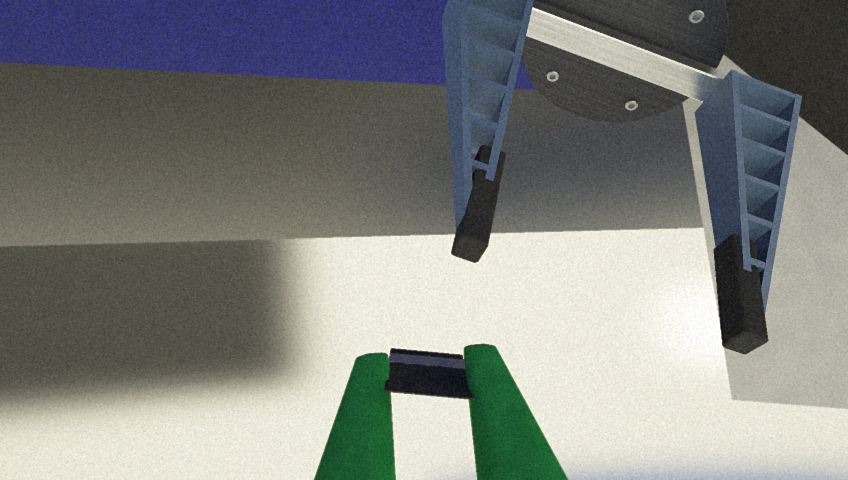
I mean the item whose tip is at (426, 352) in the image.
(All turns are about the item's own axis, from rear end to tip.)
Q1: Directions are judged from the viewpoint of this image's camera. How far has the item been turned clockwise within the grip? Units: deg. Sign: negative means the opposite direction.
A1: 10
